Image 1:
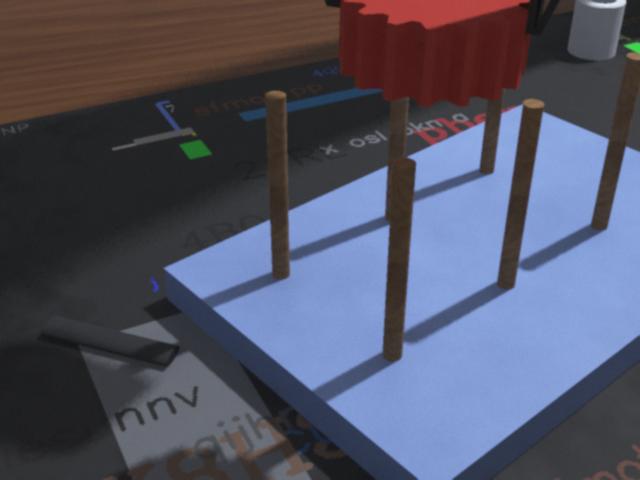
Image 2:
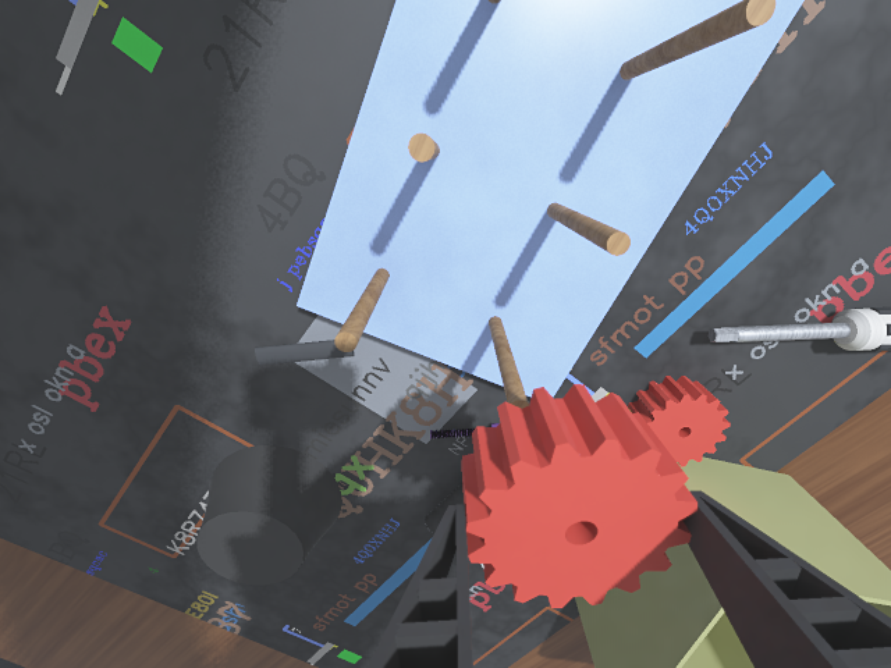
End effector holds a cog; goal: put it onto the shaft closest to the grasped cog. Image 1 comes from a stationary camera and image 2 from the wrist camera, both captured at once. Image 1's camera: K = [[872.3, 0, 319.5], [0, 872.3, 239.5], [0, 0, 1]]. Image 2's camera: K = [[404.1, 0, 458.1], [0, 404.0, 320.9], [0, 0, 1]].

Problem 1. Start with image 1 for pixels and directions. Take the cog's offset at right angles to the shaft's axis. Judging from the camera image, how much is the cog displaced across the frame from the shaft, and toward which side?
4.6 mm toward the right
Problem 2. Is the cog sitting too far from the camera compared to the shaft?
Yes
